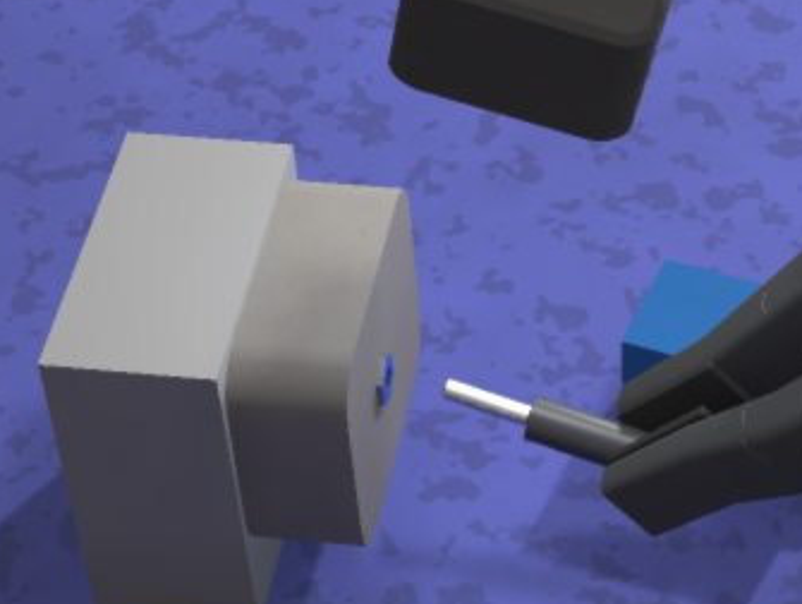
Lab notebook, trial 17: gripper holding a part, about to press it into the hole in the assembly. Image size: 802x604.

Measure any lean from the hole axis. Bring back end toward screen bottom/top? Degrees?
Toward screen top, 14°
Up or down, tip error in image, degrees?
Up 14°
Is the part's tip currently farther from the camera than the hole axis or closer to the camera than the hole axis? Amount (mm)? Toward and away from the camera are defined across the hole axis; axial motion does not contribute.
Hard to tell from this view: probably between 3.0 mm closer and 8.0 mm farther. A closer look or another angle would help.
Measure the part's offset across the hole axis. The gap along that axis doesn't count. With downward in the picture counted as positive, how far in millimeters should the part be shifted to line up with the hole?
-0.9 mm
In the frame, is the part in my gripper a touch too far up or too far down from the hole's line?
down
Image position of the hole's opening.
(388, 378)
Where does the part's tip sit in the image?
(444, 388)
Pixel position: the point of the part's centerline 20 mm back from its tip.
(540, 420)
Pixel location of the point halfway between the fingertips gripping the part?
(639, 460)
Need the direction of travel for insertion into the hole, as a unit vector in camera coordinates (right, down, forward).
[-0.99, -0.08, 0.12]
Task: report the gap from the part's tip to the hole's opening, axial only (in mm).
10.4
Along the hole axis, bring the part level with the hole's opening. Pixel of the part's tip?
(391, 383)
